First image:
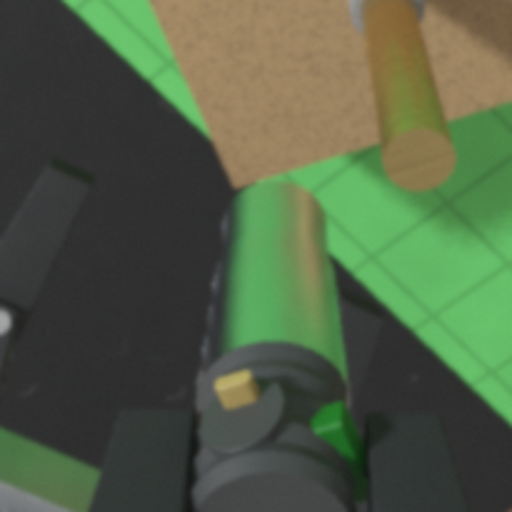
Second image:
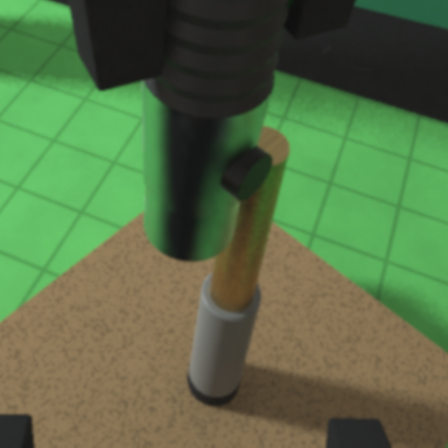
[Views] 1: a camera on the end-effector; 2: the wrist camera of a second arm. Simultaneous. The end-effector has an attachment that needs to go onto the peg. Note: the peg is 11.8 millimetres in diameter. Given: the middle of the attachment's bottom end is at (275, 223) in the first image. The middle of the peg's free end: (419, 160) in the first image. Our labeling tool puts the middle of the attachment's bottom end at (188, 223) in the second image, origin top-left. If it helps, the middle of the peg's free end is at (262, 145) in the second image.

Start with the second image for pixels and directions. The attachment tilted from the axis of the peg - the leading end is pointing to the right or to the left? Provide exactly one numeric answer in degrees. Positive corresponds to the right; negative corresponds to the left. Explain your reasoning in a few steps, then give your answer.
Leading end at (188, 223)
50 mm back along its center line: (215, 10)
If it were straight, that would be at (214, 9)
The difference has a component of 1.1 px to the right
At about 7.03 px/mm, that's 1.1 / 7.03 = 0.2 mm
Its tail end leans asin(0.2 / 50) = 0° that way
=> 0
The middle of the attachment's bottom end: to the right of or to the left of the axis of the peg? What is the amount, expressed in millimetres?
11.7 mm left
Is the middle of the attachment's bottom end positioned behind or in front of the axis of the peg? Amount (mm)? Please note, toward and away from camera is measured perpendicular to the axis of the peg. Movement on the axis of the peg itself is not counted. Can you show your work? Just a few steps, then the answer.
The second image: leading end at (188, 223), peg at (262, 145)
The first image: leading end at (275, 223), peg at (419, 160)
Let g be the gap along the axis, d the offset away from the second image's camera, and s the offset to the right in the second image
s ≈ -11.7 mm
In the second image it looks -17.4 mm out along the axis: 0.7 g + 0.72 d + 0.04 s = -17.4
In the first image it looks 5.8 mm out along the axis: 0.56 g - 0.55 d + 0.63 s = 5.8
Solving: g = 0.2 mm, d = -23.7 mm
=> 23.7 mm in front
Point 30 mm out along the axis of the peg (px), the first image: (445, 283)
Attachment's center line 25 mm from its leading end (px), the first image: (274, 330)
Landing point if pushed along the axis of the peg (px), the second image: (188, 224)
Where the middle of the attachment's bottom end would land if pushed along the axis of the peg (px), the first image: (275, 222)
